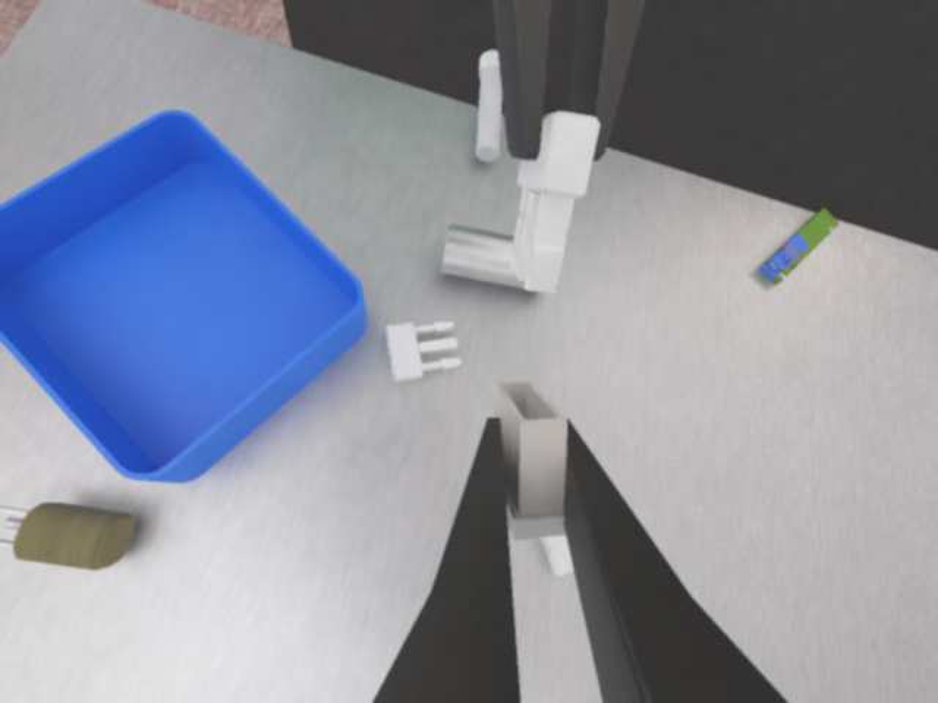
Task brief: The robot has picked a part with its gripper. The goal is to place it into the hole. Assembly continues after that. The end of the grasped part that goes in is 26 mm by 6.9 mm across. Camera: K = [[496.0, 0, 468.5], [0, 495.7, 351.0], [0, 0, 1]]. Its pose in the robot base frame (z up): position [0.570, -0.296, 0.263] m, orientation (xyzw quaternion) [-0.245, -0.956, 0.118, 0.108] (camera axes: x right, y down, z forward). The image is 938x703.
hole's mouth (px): (526, 398)
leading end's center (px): (530, 279)
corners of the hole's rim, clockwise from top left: (499, 383), (527, 381), (558, 417), (525, 420)
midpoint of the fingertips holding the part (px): (553, 159)
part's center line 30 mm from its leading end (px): (554, 150)
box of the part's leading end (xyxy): [509, 268, 555, 293]
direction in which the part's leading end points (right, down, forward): [-0.14, 0.93, 0.35]
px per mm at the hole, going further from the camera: 1.4
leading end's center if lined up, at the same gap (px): (527, 284)
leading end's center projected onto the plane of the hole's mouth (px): (528, 385)
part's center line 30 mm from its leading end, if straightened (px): (532, 150)
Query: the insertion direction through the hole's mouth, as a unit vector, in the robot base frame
[0.35, 0.79, -0.50]
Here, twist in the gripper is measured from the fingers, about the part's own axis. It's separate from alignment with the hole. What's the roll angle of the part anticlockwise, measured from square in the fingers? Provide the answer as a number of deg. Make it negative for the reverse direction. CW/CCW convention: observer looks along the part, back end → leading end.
-4.9
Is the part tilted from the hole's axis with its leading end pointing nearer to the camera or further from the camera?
further
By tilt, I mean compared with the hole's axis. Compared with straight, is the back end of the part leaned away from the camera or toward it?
Toward the camera
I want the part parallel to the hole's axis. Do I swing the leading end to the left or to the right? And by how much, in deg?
right, 9.7°
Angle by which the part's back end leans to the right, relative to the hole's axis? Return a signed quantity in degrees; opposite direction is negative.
+9.7
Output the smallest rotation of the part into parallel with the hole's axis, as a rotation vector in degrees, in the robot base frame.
[9, 0, 7]
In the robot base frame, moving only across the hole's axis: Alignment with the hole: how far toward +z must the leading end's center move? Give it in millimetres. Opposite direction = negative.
+9
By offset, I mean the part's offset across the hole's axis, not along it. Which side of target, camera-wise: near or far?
Far.
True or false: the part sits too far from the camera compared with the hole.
True
